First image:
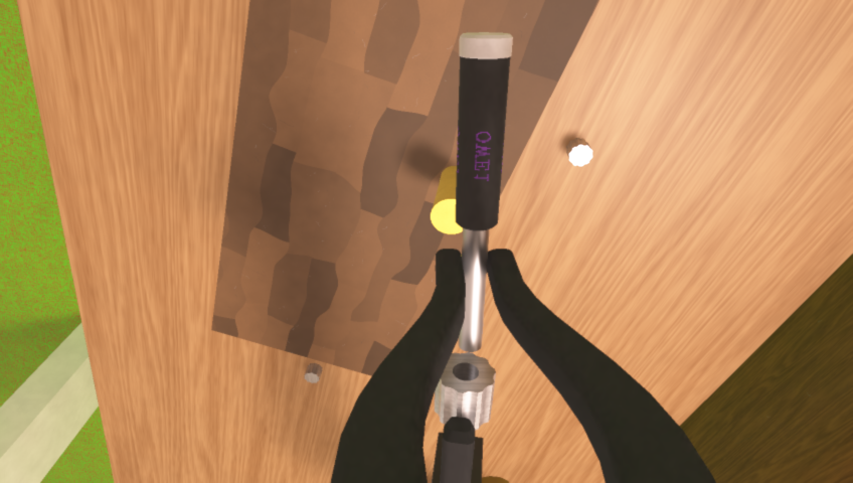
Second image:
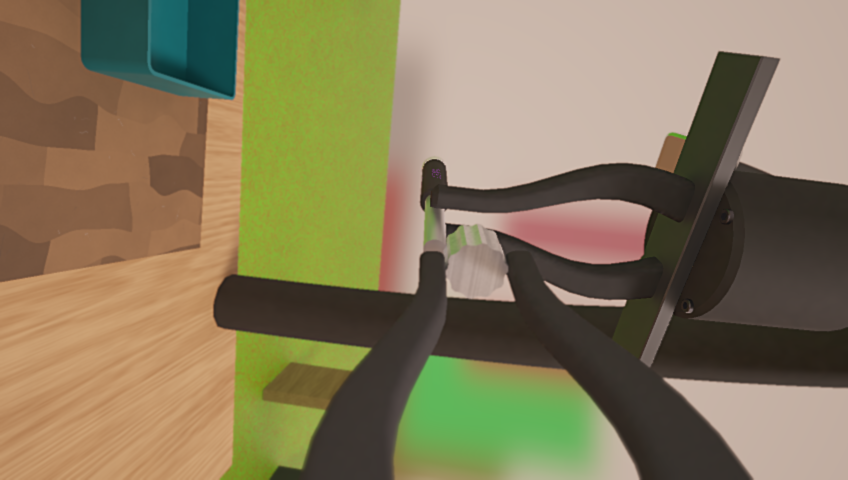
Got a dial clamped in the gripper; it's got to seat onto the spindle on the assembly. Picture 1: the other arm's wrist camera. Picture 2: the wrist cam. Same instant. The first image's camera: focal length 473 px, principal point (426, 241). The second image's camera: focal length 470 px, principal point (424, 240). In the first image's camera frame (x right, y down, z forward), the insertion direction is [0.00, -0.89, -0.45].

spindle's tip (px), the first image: (469, 344)
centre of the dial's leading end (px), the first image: (465, 371)
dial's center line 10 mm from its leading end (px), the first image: (463, 398)
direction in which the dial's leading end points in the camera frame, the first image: [0.03, -0.90, -0.44]
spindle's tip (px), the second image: (434, 250)
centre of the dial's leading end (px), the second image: (472, 249)
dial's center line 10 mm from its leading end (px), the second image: (475, 265)
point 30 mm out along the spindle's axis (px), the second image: (434, 305)
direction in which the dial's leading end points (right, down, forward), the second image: [0.01, -0.40, 0.91]
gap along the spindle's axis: 0.8 mm
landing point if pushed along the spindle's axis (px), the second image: (471, 248)
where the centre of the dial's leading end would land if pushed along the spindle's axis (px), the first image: (465, 369)
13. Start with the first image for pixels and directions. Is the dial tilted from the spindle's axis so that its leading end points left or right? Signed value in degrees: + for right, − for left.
1
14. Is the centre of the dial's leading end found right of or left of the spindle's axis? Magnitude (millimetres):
left, 0.8 mm
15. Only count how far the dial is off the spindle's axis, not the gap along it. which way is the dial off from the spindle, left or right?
left
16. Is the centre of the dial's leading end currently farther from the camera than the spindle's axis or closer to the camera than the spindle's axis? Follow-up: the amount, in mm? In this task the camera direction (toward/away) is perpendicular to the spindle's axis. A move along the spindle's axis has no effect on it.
closer, 11.0 mm
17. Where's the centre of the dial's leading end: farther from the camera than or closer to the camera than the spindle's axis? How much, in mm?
closer, 11.0 mm
